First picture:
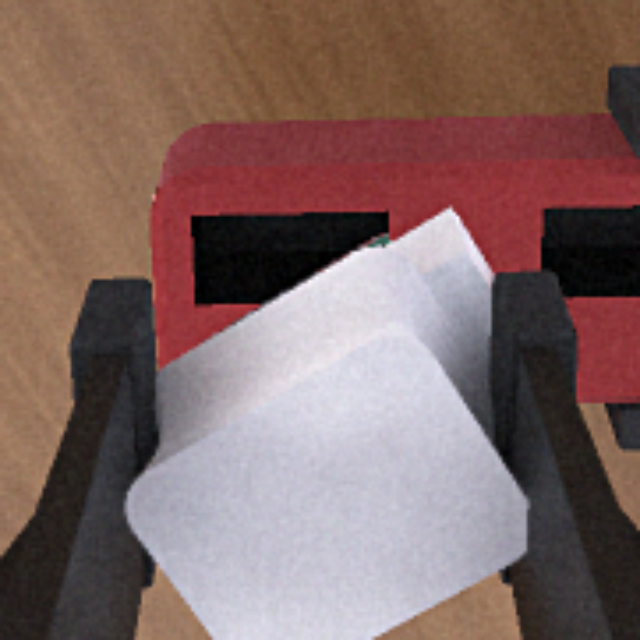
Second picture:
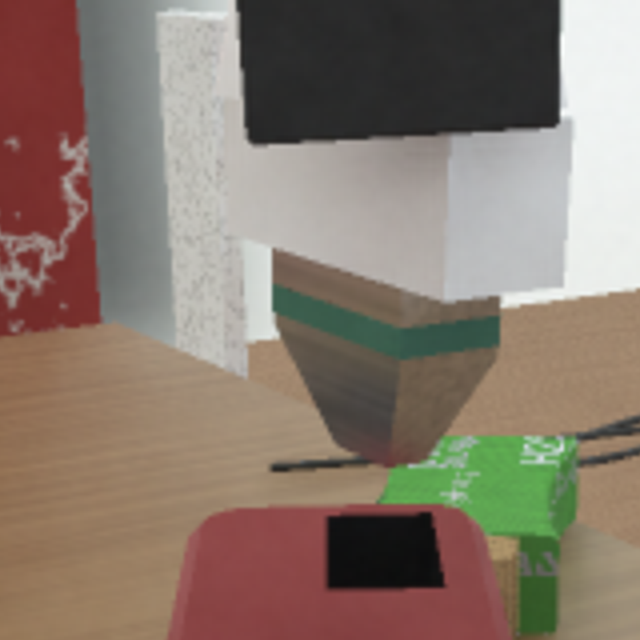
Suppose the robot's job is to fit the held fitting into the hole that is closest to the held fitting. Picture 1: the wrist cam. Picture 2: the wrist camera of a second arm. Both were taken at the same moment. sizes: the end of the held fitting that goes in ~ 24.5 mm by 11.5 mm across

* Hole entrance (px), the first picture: x=290, y=258
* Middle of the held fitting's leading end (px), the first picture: x=318, y=292
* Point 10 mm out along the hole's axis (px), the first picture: x=290, y=286
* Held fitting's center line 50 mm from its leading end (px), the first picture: x=328, y=469
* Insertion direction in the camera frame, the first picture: [0.02, -0.38, 0.92]
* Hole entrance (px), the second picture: x=382, y=549
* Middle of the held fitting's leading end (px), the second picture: x=379, y=453
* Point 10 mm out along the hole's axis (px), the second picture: x=381, y=460
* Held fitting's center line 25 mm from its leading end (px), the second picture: x=384, y=206
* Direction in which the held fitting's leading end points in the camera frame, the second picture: [0.00, 0.90, 0.44]
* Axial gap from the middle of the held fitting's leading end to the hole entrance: 11.8 mm
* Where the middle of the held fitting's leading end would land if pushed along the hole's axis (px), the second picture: x=381, y=559
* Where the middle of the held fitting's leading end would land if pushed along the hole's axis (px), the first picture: x=317, y=259
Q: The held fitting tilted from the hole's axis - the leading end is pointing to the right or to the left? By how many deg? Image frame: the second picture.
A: Left, 2 deg
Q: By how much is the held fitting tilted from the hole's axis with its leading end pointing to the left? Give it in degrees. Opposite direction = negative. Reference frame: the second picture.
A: 2
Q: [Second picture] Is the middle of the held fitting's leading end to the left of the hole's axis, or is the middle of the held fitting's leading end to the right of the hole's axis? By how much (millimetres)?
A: Left, 0.1 mm
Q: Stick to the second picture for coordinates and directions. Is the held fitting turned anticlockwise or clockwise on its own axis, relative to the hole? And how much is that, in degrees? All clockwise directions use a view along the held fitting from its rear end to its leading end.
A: Anticlockwise, 31 deg
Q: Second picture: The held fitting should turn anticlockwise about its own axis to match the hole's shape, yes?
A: No
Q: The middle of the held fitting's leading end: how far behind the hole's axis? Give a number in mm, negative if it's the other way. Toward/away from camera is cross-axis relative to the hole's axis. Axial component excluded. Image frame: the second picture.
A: -3.4
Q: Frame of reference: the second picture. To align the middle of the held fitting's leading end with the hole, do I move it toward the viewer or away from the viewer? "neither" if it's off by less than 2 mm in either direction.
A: Away
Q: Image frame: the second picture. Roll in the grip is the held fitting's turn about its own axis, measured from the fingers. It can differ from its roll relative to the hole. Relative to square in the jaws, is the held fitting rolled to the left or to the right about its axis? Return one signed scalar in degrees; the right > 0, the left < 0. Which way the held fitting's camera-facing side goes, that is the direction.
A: 31
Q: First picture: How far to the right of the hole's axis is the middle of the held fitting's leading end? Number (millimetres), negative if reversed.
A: 3.4
